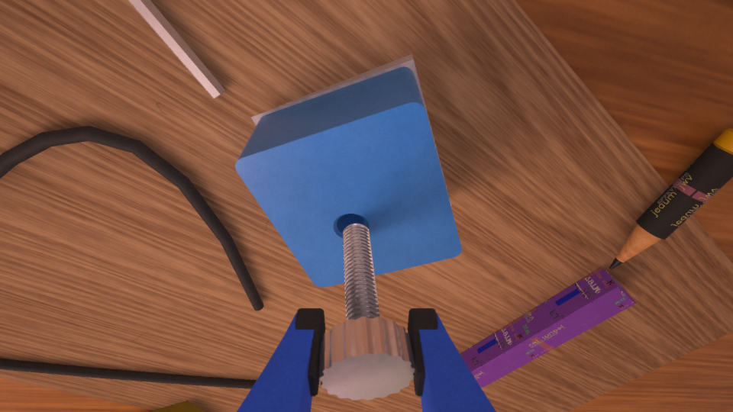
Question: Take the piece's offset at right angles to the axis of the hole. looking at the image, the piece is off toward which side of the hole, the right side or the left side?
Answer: the right side

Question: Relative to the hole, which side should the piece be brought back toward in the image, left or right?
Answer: Left

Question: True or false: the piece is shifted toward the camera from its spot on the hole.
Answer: False

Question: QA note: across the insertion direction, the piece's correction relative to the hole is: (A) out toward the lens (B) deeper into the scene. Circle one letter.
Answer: A

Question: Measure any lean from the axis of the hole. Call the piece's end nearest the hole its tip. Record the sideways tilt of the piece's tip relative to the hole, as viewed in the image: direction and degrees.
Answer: Left, 5°

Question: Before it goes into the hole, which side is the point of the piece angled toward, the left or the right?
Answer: It's angled toward the left.

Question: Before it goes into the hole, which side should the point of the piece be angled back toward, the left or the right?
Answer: It should be angled back toward the right.
